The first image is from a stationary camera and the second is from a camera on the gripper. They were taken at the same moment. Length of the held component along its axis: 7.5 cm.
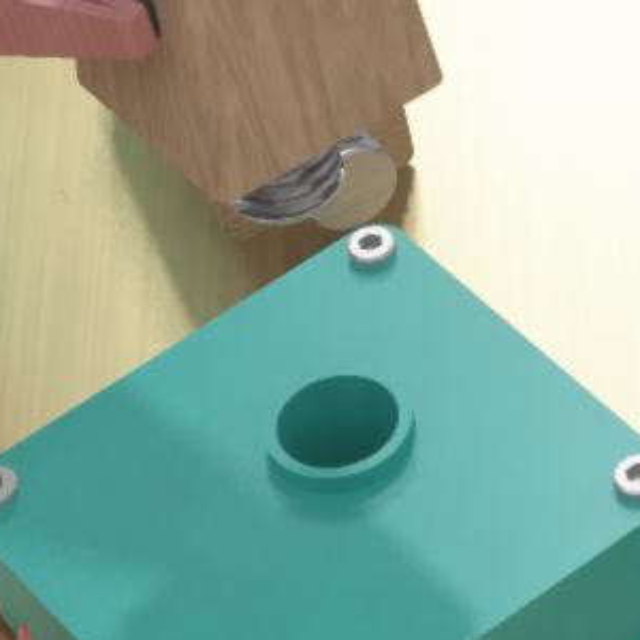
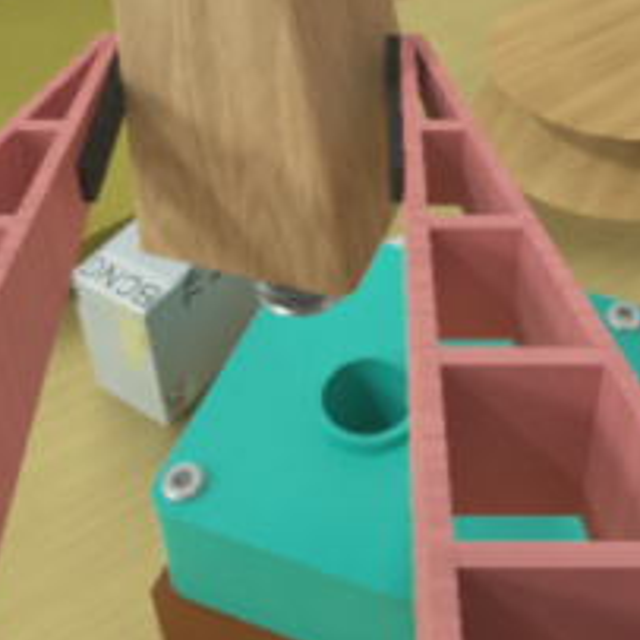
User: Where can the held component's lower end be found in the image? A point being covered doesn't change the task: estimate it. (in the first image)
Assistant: (285, 186)

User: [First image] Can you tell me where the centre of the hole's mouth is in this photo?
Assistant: (337, 421)

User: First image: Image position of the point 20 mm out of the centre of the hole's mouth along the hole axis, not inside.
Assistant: (307, 318)

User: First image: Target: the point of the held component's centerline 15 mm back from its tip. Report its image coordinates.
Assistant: (264, 95)

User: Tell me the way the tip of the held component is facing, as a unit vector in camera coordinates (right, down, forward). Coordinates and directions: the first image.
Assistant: [0.04, 0.66, 0.75]

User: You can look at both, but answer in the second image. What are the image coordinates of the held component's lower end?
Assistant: (305, 282)

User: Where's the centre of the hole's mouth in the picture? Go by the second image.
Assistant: (367, 395)

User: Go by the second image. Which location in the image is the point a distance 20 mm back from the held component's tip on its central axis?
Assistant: (287, 184)

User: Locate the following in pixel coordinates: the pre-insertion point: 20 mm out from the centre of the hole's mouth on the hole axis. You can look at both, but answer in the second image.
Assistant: (362, 315)

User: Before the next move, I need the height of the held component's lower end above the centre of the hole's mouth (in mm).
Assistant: 34

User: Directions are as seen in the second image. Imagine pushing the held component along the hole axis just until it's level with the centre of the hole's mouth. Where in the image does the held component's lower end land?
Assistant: (319, 423)

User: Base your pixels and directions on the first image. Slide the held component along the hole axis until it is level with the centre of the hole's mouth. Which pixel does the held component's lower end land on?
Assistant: (336, 366)

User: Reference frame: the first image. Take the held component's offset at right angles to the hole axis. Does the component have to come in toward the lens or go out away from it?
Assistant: in

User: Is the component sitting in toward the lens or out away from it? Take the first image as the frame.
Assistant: out

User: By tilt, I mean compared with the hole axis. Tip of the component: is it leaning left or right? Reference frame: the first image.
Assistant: Left.

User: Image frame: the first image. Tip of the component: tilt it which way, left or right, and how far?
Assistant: 2° to the right

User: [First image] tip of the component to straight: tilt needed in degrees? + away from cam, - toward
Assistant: +2°

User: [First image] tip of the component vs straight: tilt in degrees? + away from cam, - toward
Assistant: -2°

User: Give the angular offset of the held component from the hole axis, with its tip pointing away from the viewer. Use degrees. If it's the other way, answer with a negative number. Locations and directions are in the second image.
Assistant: 0

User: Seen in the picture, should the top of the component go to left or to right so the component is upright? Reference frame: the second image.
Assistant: right

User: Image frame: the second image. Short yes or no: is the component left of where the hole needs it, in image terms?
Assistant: Yes

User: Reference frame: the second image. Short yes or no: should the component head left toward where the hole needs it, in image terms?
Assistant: No
